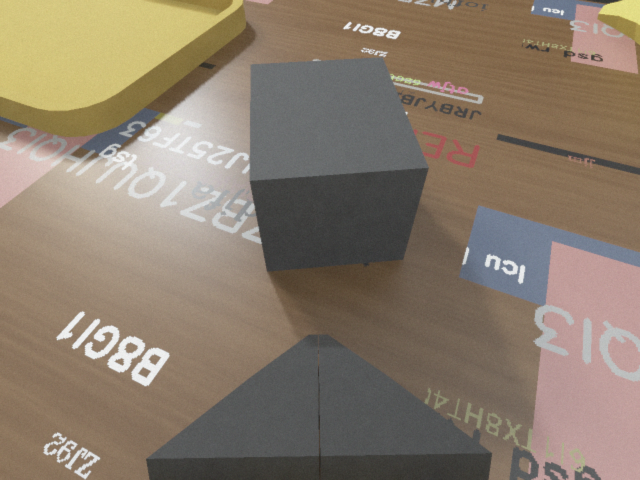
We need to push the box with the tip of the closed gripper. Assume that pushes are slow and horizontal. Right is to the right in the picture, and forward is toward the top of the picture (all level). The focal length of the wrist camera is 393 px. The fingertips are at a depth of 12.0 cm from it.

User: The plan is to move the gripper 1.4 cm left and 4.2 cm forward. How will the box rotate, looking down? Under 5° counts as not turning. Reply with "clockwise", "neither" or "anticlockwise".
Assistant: clockwise
